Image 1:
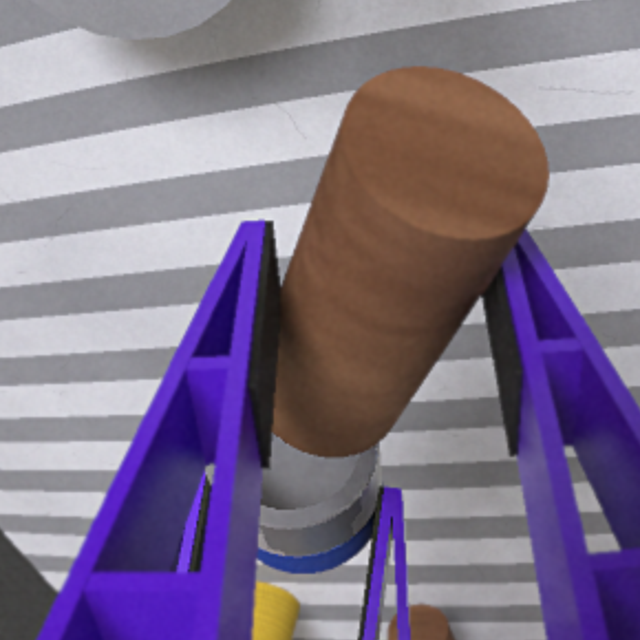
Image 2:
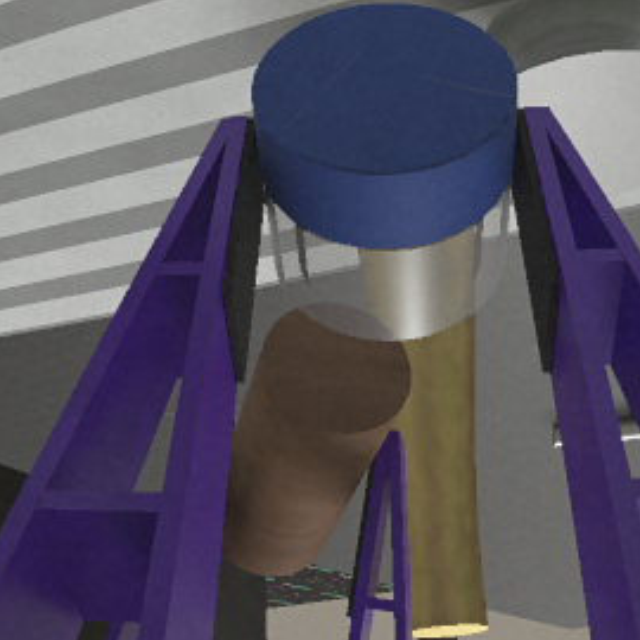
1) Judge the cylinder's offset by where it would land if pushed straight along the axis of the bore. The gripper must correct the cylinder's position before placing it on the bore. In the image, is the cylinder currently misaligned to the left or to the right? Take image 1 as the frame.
To the right

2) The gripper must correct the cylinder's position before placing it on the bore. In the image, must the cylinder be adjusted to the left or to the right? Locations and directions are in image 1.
To the left

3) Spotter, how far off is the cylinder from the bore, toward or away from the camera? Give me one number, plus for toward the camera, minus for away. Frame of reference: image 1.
+2.5 mm

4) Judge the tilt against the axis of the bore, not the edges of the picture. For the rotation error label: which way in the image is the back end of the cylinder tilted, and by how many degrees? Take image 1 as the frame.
Right, 17°
